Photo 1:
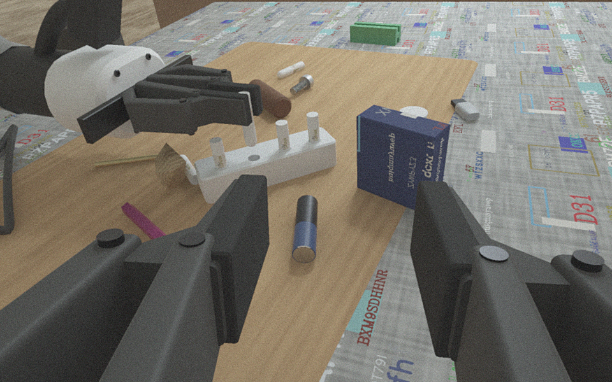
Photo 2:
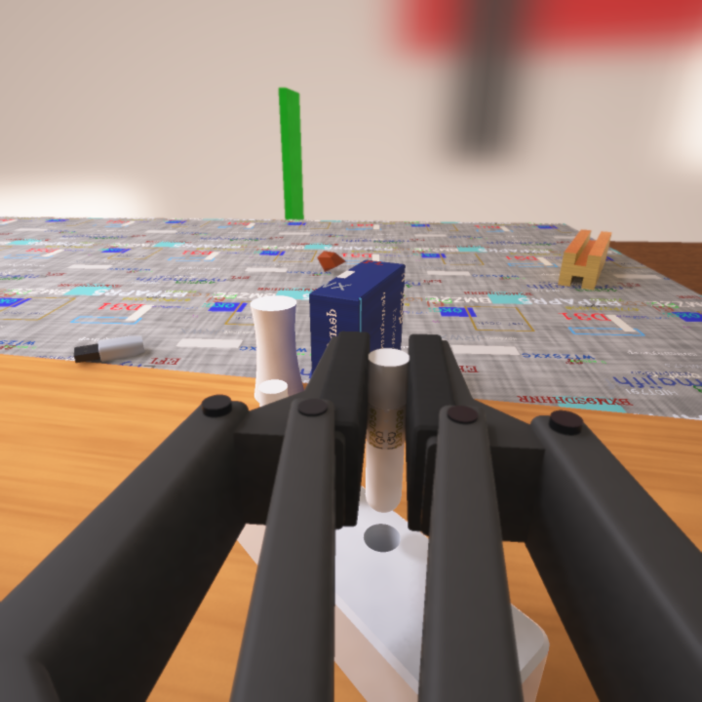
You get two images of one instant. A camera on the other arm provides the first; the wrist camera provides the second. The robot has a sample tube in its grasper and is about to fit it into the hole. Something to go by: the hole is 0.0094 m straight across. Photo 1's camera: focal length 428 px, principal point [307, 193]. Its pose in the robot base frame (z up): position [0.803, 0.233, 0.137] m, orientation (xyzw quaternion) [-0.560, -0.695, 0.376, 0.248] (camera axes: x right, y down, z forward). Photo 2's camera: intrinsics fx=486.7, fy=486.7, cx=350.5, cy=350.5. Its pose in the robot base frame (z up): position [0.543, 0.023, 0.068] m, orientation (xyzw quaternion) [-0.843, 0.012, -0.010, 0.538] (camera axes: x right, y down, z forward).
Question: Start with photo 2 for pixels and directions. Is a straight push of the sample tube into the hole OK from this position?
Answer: Yes. It's lined up and straight, so slide it straight in.
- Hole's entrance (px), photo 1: [254, 157]
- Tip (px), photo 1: [251, 146]
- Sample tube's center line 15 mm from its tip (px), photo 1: [248, 127]
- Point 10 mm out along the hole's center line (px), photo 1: [251, 146]
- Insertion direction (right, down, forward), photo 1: [0.08, 0.80, 0.59]
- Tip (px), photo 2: [382, 507]
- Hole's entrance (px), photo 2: [382, 537]
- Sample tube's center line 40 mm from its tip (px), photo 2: [388, 358]
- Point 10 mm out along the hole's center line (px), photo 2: [383, 506]
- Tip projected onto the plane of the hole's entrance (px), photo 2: [381, 537]
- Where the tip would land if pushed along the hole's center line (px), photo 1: [253, 157]
